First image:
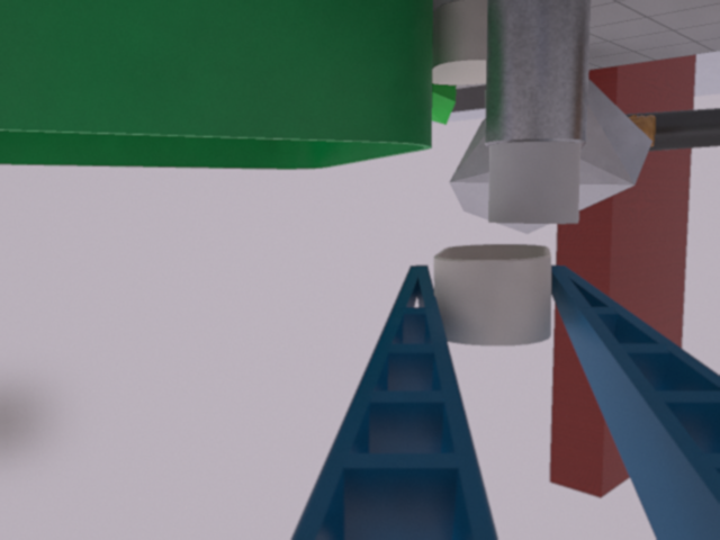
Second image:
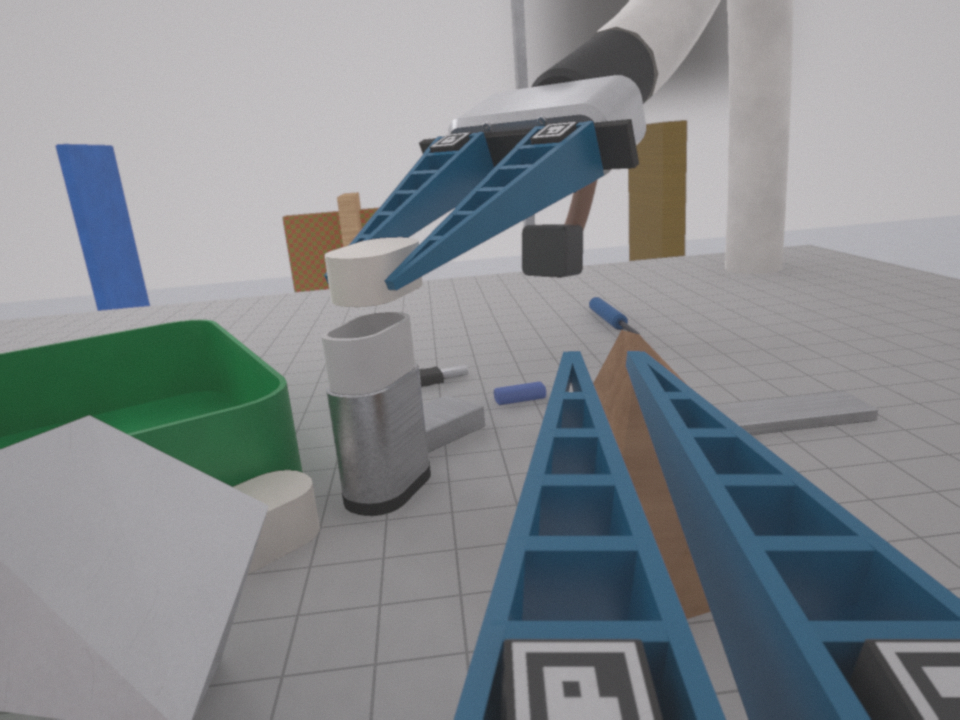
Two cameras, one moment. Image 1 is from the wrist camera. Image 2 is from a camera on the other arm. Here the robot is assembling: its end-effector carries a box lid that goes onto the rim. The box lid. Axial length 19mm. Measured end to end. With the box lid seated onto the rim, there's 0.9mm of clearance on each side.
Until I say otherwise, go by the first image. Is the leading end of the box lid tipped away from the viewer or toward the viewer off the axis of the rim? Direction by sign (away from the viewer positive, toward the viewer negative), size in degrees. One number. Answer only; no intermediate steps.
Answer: -1

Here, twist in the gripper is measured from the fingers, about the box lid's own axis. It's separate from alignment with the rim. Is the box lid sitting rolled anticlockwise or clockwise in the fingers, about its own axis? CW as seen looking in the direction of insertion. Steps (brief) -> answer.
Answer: Across its leading end, its midline runs from [438, 251] to [550, 250]
Square in the fingers, that would run from [438, 252] to [548, 249]
So it's rolled about 14° anticlockwise
=> anticlockwise

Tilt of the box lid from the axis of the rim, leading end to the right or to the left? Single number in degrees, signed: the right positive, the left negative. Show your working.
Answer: Leading end at [493, 251]
10 mm back along its center line: [493, 290]
If it were straight, that would be at [492, 290]
The difference has a component of 1.0 px to the right
At about 3.99 px/mm, that's 1.0 / 3.99 = 0.3 mm
Its tail end leans asin(0.3 / 10) = 2° that way, so its leading end points to the left
=> -2

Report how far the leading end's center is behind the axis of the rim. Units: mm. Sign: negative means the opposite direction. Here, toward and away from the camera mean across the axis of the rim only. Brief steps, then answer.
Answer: The first image: leading end at [493, 251], rim at [533, 221]
The second image: leading end at [378, 293], rim at [367, 325]
Let g be the gap along the axis, d the offset away from the first image's camera, and s the offset to the right in the first image
s ≈ -10.3 mm
In the first image it looks 7.5 mm out along the axis: 1.0 g - 0.02 d = 7.5
In the second image it looks 6.5 mm across the axis (right is positive): -0.6 d + 0.8 s = 6.5
Solving: g = 7.0 mm, d = -24.6 mm
=> -24.6

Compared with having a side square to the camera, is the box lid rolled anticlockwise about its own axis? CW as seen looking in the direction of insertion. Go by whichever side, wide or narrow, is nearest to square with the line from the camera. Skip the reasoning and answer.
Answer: yes

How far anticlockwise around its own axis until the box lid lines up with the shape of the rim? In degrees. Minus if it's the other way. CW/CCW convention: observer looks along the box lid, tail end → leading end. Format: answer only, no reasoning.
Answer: 2

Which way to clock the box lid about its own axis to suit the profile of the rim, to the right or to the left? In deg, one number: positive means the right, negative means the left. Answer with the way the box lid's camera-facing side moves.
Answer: -2

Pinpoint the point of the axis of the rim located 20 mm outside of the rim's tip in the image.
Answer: [531, 291]

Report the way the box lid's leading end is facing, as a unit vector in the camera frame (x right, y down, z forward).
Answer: [-0.03, -0.99, -0.12]

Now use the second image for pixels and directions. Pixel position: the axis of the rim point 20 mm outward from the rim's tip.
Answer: [360, 273]

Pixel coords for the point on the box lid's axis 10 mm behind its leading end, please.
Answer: [376, 269]

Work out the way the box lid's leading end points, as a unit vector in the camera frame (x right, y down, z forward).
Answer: [0.06, 0.94, 0.33]

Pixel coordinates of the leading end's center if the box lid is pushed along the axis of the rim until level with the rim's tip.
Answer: [380, 309]

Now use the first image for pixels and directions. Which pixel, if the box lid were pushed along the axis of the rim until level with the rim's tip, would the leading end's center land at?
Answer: [494, 223]

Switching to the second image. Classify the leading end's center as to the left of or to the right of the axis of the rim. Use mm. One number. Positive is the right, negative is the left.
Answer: 6.2

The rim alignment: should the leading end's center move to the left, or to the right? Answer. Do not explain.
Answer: left

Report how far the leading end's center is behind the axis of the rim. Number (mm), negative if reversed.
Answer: 26.0

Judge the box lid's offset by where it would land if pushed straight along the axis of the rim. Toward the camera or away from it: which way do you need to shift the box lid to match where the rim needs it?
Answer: Toward
